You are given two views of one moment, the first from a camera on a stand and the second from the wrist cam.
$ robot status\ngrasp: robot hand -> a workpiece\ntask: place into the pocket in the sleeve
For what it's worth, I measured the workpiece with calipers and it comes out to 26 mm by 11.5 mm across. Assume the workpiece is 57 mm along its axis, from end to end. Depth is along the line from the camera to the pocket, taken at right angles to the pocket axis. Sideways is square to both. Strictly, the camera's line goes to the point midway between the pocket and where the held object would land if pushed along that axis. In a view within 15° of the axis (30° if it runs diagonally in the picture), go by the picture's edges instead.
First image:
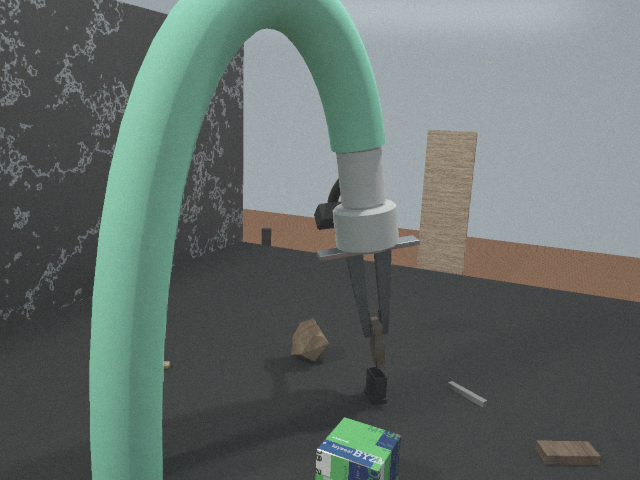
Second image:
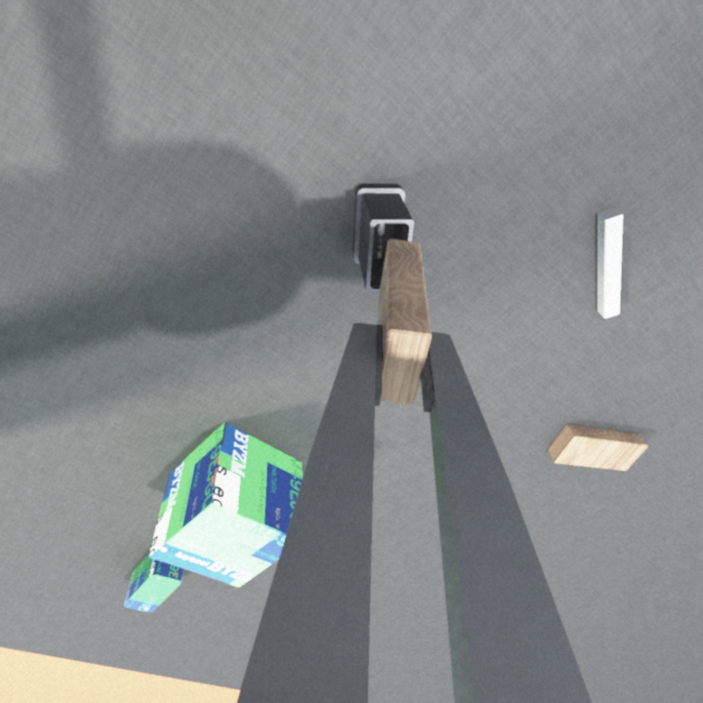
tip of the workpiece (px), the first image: x=378, y=363
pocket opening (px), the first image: x=376, y=372
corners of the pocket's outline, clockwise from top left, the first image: x=368, y=367, x=378, y=366, x=386, y=377, x=375, y=378
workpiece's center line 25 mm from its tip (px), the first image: x=376, y=344
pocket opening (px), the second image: x=389, y=257
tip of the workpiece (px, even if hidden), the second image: x=398, y=272
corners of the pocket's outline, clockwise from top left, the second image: x=374, y=223, x=410, y=223, x=402, y=288, x=369, y=288
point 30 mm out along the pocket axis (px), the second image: x=403, y=297
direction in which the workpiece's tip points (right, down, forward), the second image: [0.06, -0.61, 0.79]
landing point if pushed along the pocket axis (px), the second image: x=392, y=257
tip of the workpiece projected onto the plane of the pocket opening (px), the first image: x=378, y=372
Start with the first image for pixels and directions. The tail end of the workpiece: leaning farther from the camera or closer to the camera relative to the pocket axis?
closer
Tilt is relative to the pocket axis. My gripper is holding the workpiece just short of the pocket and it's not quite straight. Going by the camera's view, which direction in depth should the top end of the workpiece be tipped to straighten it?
Away from the camera
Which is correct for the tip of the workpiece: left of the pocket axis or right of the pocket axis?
right
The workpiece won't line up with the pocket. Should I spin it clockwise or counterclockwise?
Spin it 4° counterclockwise.
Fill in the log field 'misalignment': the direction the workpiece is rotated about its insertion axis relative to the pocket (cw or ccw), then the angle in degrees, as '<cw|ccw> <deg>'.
cw 4
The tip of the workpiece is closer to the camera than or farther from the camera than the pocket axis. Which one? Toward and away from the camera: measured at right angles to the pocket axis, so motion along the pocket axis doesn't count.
farther
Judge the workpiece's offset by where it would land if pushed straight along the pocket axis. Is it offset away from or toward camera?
Away
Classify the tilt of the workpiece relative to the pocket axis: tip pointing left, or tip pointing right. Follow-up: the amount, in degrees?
8° right
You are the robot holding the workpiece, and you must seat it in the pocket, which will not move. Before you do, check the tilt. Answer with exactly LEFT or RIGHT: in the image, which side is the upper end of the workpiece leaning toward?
LEFT
